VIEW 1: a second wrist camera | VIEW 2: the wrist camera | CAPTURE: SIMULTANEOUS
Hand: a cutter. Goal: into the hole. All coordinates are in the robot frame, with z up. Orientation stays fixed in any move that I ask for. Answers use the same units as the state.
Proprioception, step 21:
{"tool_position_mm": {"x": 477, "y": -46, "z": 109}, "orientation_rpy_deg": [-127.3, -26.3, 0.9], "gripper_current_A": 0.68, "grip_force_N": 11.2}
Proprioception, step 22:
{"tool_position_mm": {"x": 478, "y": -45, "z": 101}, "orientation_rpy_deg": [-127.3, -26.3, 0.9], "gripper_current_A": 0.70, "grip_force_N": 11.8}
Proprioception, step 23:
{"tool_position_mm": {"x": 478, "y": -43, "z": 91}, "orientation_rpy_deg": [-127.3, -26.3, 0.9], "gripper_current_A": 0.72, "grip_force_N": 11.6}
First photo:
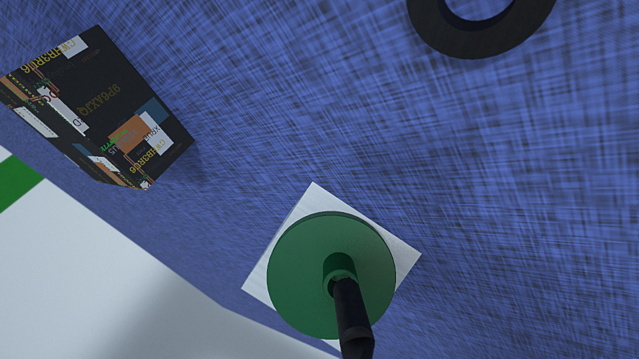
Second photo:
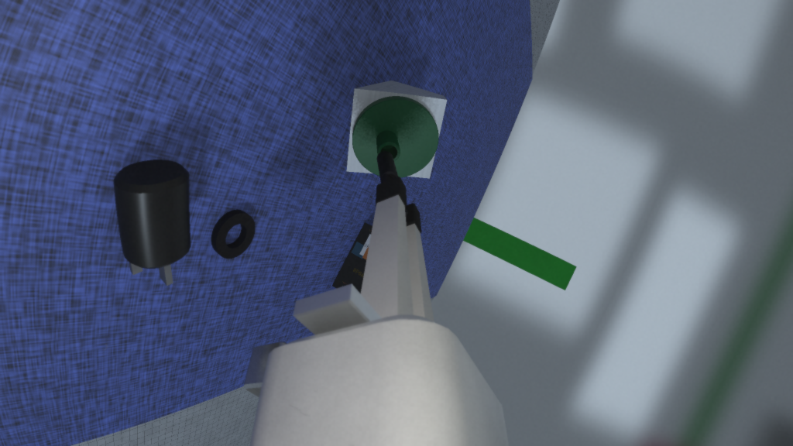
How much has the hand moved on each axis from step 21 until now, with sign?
{"x": 1, "y": 3, "z": -18}
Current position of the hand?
{"x": 478, "y": -43, "z": 91}
